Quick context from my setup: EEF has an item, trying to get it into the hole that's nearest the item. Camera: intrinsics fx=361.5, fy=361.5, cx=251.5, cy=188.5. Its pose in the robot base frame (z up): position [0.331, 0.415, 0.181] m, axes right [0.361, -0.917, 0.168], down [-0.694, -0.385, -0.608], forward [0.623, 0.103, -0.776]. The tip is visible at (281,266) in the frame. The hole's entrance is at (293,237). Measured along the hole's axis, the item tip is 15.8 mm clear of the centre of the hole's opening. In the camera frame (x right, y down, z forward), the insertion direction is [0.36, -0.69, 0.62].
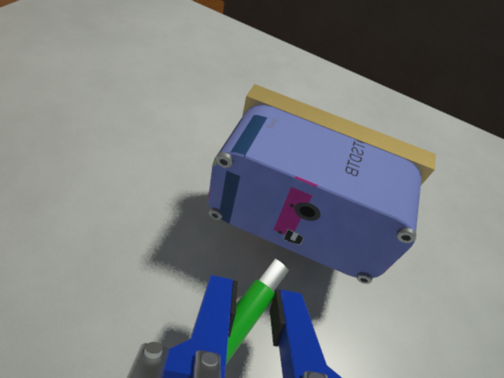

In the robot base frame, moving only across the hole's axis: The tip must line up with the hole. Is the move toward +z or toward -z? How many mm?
+z, 0.6 mm

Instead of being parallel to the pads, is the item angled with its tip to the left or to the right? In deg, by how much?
Right, 28°

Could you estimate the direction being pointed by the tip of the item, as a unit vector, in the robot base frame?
[0.95, -0.25, 0.17]

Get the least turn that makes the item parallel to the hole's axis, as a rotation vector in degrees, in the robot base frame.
[0, 10, 15]

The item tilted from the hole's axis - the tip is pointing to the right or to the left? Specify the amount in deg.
Right, 15°

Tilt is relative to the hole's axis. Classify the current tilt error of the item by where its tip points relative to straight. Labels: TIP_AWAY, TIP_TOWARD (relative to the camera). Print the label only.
TIP_TOWARD

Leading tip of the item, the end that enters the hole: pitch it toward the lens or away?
Away

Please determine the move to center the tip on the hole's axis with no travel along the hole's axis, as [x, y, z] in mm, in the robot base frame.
[0.0, -0.7, 0.6]

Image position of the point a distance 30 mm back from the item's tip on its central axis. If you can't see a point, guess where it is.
(237,324)

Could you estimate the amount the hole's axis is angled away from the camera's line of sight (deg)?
56°

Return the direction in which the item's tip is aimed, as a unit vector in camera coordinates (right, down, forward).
[0.60, -0.67, 0.44]

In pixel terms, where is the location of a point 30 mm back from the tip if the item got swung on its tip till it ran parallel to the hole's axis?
(256,332)

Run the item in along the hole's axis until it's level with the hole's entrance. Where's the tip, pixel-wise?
(292,237)
